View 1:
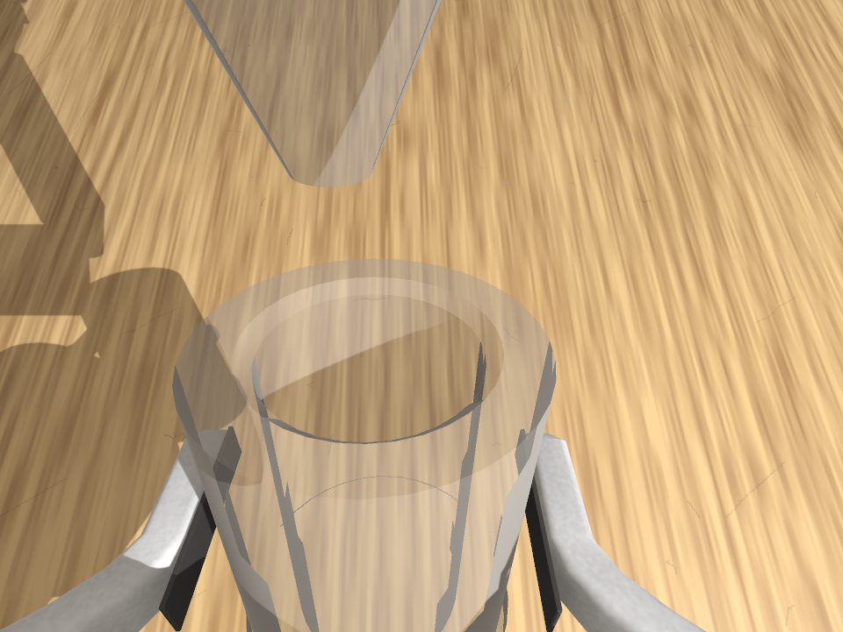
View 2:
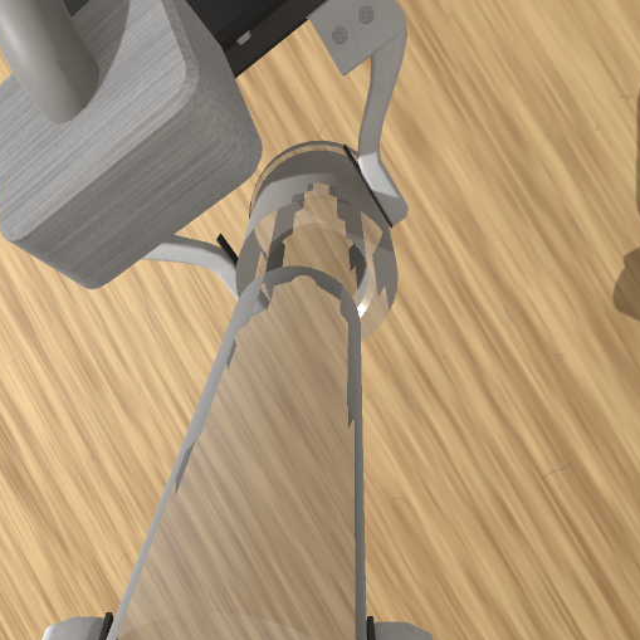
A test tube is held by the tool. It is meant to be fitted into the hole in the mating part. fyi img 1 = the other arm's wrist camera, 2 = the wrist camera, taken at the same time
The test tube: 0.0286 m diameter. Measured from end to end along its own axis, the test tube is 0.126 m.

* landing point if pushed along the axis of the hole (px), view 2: [305, 254]
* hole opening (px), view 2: [316, 282]

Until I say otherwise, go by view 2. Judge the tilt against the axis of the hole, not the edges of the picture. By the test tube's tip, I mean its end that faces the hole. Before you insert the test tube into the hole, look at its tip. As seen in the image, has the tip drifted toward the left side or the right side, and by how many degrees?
The right side, 2 degrees

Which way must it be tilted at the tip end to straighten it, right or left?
left

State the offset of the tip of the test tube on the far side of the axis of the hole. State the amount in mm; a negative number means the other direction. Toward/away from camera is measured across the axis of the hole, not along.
-7.9

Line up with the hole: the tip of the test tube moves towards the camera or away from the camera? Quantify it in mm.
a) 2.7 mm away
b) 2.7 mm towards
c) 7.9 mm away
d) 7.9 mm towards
c

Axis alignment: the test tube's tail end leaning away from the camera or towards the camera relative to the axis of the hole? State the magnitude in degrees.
3° towards

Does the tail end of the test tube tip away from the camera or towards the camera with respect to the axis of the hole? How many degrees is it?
3° towards
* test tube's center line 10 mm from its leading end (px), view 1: [319, 39]
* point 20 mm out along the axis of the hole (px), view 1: [365, 190]
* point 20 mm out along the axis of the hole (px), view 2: [315, 311]
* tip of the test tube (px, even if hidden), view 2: [303, 289]

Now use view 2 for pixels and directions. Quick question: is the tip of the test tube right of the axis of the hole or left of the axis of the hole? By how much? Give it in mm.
3.4 mm left

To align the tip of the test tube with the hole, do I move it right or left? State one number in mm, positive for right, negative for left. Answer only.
3.4
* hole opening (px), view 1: [370, 341]
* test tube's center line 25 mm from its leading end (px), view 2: [296, 327]
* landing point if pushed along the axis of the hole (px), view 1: [347, 385]
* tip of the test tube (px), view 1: [330, 170]
